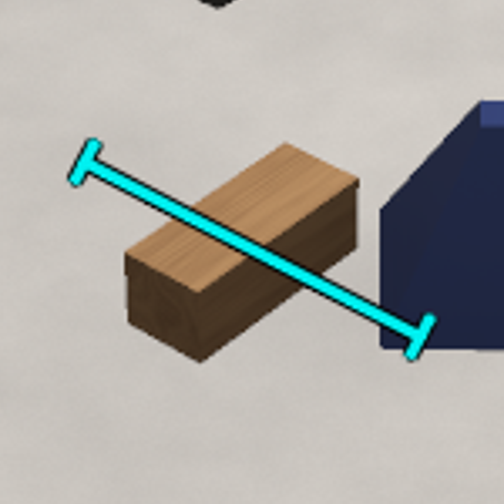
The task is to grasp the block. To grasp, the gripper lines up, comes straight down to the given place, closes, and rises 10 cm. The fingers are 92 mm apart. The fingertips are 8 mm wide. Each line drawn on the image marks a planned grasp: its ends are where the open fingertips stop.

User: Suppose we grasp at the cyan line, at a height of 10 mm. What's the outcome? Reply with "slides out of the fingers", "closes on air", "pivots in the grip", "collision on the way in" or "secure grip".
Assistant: secure grip
